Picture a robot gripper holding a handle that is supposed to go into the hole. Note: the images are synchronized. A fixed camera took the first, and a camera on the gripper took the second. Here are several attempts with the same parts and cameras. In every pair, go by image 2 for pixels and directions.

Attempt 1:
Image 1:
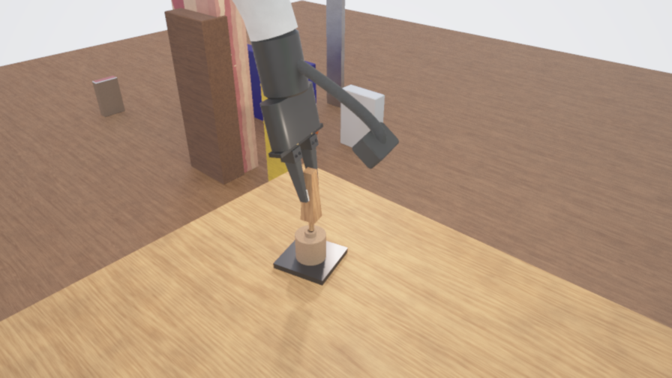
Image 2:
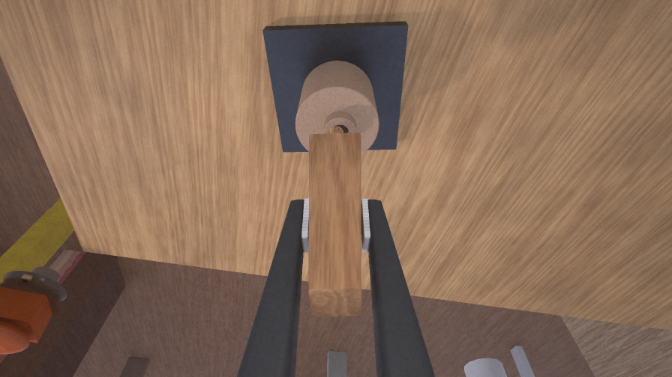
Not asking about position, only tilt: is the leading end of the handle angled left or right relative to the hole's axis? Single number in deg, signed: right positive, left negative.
-0.4
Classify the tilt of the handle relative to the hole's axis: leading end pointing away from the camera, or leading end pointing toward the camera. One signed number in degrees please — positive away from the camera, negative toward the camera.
0.0
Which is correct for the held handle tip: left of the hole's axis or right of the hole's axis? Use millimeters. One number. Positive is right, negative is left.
-2.2
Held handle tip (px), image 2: x=335, y=132
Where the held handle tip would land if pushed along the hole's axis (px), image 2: x=335, y=131

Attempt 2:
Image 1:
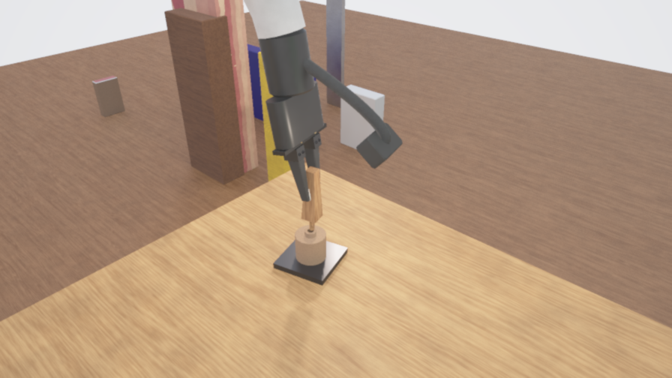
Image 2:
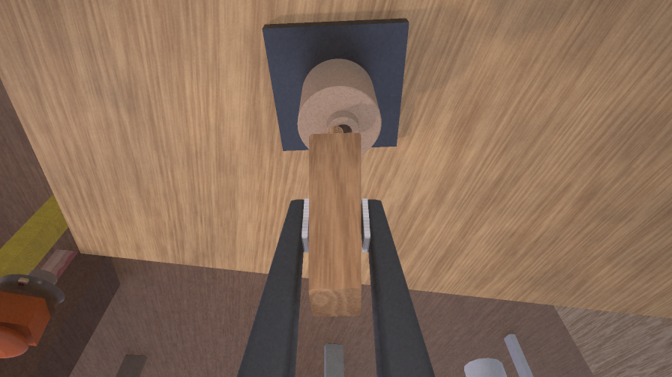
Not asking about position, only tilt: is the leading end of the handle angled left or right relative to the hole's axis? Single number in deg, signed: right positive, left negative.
1.0
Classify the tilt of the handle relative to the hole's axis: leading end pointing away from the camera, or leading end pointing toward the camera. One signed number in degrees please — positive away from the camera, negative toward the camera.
1.2
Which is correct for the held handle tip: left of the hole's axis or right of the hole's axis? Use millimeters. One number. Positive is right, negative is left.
-3.7
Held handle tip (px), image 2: x=335, y=132
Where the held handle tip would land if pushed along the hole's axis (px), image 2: x=335, y=132

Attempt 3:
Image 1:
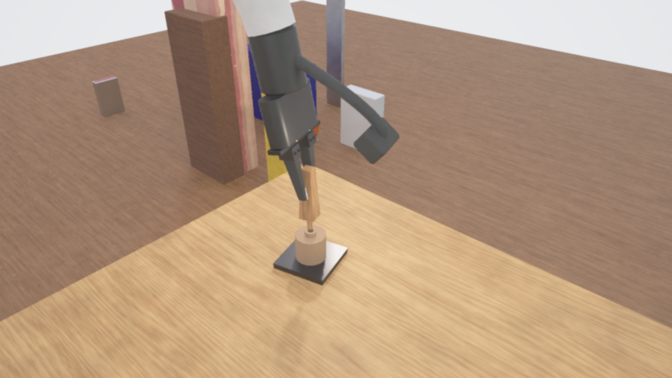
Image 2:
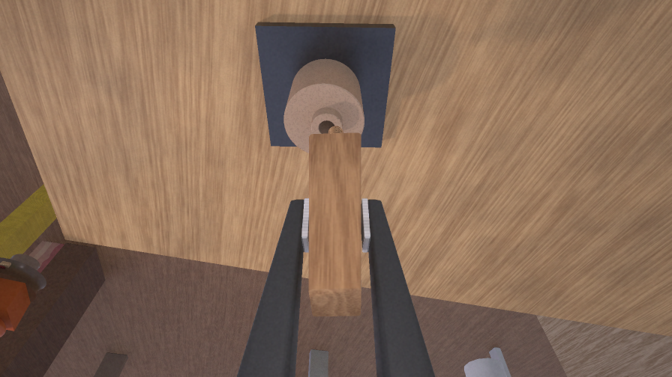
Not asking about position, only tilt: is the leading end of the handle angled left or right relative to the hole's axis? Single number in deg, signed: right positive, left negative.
0.0
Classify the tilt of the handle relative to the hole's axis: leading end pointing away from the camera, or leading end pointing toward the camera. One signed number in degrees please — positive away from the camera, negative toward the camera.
0.0
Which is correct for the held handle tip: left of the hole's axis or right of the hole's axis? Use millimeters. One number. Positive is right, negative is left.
4.8
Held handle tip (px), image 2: x=335, y=132
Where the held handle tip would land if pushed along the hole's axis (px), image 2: x=335, y=125
